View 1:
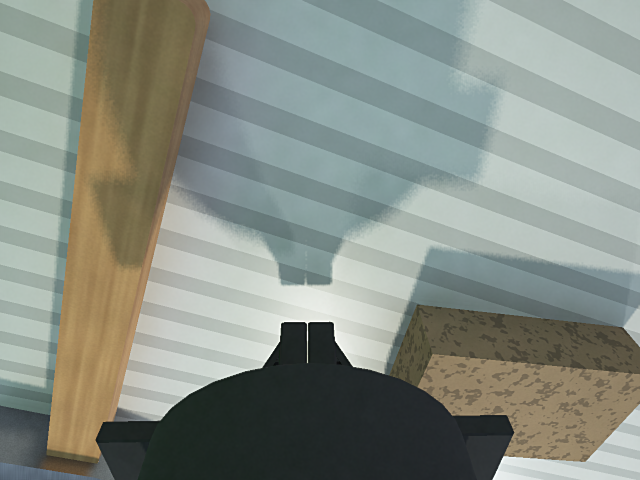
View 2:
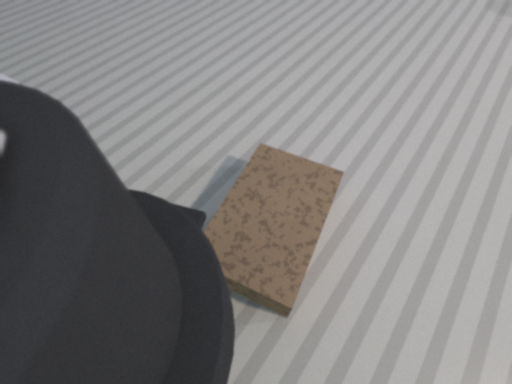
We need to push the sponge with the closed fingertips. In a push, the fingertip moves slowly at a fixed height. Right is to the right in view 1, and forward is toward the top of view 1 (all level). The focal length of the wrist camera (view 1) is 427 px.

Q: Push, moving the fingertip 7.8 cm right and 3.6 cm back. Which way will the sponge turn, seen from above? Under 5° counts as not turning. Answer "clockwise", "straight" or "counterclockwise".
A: straight

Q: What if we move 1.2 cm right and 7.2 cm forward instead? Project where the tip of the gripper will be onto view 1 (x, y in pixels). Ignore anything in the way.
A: [345, 144]

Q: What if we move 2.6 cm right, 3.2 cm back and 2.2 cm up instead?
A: [378, 433]

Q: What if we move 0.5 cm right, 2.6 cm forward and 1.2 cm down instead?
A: [321, 252]
